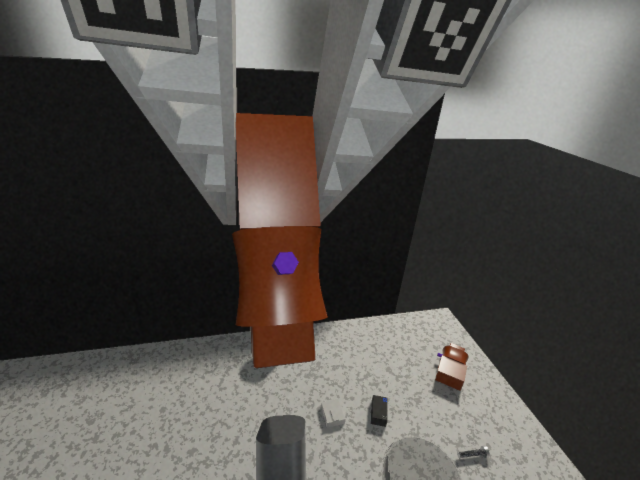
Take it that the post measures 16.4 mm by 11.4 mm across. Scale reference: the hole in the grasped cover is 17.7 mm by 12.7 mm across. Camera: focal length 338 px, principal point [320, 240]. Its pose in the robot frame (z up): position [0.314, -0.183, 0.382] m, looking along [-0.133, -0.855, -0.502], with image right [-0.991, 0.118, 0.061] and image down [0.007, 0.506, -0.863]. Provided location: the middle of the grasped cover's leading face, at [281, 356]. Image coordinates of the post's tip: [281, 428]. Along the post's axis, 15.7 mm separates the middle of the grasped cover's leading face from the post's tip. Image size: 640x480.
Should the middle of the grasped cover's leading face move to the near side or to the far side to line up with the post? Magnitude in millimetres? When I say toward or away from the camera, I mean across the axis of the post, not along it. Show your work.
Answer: Leading end at [281, 356], post at [281, 428]
Gap along the axis ≈ 15.7 mm
Pushed straight on, it lands at [281, 417]
Its miss has a component of 11.0 px to the far side
Scale that way ≈ 1.6 px/mm
Offset = 11.0 / 1.6 = 6.9 mm
=> 6.9 mm to the near side
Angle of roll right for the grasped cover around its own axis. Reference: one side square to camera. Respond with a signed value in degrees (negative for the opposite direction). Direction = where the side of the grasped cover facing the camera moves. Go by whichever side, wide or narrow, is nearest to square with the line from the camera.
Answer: 6
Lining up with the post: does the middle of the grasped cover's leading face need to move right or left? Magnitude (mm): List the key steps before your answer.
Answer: Leading end at [281, 356], post at [281, 428]
Gap along the axis ≈ 15.7 mm
Pushed straight on, it lands at [281, 417]
Its miss has a component of 0.0 px left
Scale that way ≈ 3.9 px/mm
Offset = 0.0 / 3.9 = 0.0 mm
=> 0.0 mm
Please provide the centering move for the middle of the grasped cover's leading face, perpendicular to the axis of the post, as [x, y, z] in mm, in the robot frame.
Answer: [0.1, 5.5, 4.2]
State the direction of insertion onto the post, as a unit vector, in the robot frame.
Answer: [0.00, 0.60, -0.80]
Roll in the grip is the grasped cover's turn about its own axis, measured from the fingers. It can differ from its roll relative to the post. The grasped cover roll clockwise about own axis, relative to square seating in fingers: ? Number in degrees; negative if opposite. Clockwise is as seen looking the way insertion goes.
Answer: 0
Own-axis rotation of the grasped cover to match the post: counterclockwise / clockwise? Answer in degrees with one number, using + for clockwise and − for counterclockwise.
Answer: 12
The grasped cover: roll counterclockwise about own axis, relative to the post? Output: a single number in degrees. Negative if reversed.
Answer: 12
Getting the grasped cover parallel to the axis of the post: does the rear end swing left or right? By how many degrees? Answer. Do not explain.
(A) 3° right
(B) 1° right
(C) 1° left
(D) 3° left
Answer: A
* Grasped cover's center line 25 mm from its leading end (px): [276, 265]
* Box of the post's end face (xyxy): [256, 415, 305, 444]
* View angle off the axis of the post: 68°
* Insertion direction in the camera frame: [0.02, 0.99, -0.12]
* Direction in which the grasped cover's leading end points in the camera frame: [0.07, 0.99, -0.12]
